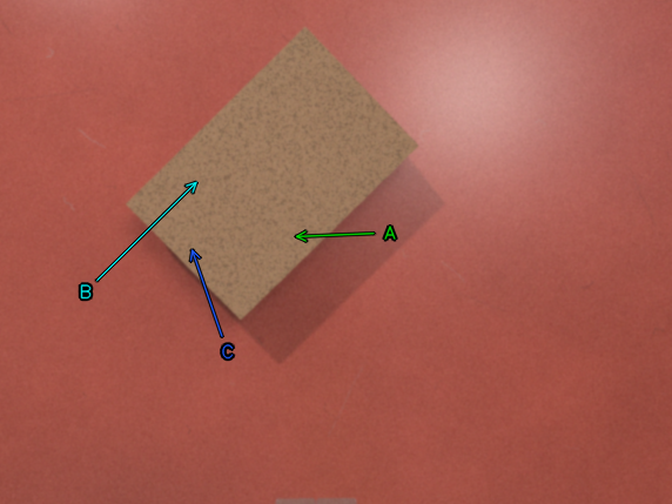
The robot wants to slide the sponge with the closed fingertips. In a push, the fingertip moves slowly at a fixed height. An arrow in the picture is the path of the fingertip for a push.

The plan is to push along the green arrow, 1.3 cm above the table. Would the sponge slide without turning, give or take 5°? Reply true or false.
false
